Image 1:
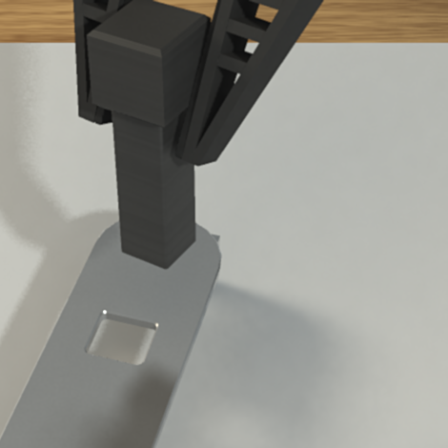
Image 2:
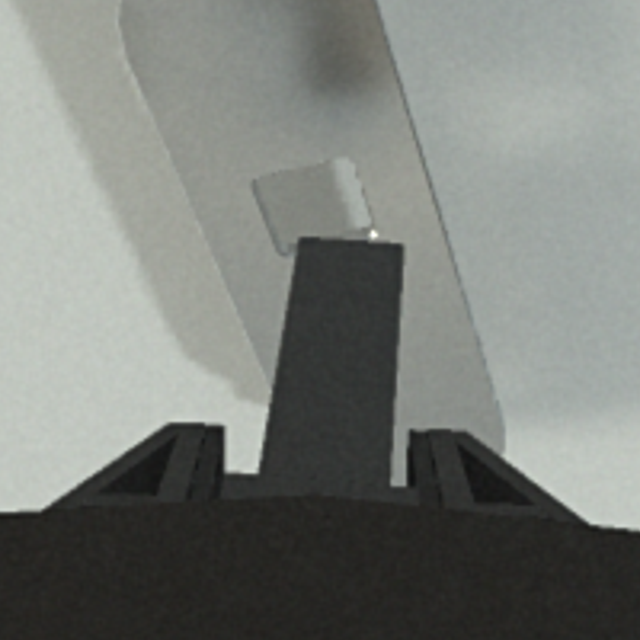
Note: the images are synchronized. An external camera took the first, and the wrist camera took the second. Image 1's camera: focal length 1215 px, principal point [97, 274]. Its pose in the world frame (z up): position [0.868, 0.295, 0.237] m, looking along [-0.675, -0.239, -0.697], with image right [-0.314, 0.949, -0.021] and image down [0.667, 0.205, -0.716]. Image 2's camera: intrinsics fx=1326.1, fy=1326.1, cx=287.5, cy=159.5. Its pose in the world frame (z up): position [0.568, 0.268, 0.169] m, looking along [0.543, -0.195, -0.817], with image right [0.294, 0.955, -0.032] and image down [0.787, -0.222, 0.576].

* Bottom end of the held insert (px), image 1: [158, 245]
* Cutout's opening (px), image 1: [121, 337]
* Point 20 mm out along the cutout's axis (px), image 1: [120, 278]
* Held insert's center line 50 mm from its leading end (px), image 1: [150, 55]
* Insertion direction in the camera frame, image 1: [0.02, 0.72, 0.70]
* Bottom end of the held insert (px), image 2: [349, 281]
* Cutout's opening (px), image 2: [314, 208]
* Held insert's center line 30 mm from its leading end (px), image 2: [329, 464]
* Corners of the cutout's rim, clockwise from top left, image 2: [251, 180], [349, 158], [376, 236], [281, 257]
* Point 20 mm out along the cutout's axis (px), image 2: [312, 302]
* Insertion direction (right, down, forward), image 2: [0.03, -0.58, 0.82]
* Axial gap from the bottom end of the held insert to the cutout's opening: 26.1 mm
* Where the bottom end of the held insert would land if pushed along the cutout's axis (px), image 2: [348, 158]
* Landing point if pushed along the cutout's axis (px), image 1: [157, 323]
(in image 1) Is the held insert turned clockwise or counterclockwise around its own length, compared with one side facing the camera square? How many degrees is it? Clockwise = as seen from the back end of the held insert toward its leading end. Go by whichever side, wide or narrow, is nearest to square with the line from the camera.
Clockwise, 35°
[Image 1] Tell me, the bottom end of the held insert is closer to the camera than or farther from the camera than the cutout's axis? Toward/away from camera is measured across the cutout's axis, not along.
Farther
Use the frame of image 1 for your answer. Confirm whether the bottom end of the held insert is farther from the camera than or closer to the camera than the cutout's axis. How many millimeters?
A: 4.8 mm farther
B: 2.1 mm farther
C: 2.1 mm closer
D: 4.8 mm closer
A
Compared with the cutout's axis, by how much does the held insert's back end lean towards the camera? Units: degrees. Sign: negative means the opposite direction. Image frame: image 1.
-4
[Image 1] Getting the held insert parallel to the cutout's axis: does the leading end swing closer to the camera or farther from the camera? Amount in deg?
Farther, 4°
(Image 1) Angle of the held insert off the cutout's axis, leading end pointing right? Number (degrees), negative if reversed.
3
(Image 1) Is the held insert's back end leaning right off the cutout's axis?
No
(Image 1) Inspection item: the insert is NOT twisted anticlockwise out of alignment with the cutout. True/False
True
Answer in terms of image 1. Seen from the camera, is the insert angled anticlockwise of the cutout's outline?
No
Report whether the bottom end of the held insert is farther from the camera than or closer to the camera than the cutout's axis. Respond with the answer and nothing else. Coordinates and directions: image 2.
Closer
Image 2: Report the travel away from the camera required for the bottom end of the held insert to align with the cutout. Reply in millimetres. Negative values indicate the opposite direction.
8.7
